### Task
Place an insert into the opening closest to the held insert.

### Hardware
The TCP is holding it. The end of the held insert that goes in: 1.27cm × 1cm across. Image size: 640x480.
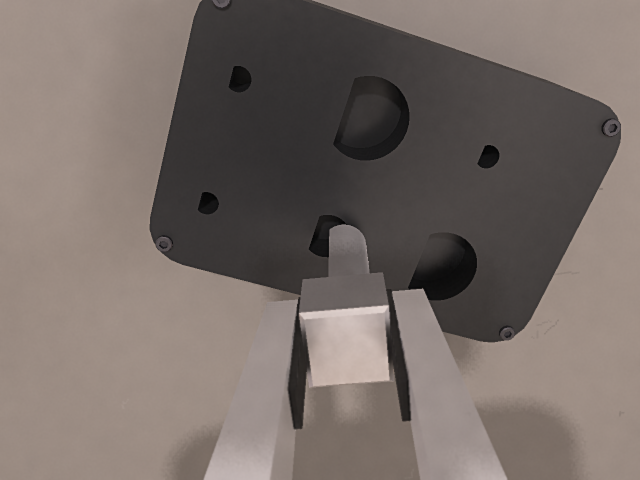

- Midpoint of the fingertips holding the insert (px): (346, 309)
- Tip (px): (343, 245)

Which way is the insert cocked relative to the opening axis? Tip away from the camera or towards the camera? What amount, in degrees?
Away, 2.1°

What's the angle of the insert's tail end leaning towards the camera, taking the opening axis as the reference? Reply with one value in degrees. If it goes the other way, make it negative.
2.1
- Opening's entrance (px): (327, 236)
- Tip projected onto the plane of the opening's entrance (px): (342, 239)

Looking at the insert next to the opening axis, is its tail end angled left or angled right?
Left

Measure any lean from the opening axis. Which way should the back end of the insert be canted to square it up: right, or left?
It should be canted right.
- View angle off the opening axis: 23.1°
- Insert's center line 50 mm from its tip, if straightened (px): (362, 340)
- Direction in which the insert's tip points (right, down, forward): [0.02, -0.38, 0.92]

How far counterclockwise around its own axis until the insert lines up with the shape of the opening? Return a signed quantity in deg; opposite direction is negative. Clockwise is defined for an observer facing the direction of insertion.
-23.7
